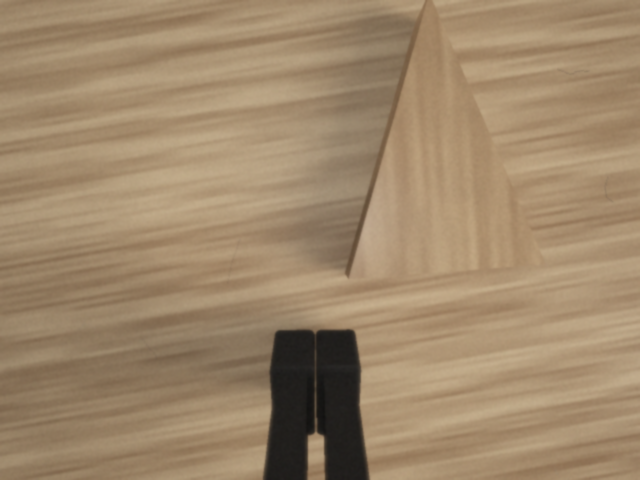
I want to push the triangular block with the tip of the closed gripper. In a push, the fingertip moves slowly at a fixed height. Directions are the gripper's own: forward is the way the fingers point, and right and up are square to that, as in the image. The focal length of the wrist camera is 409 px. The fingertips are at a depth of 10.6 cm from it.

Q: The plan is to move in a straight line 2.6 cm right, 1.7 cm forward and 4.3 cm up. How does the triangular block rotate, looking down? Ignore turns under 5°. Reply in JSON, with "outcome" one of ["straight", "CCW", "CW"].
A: {"outcome": "CW"}

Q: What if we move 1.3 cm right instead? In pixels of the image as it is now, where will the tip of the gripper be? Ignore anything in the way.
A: [367, 361]
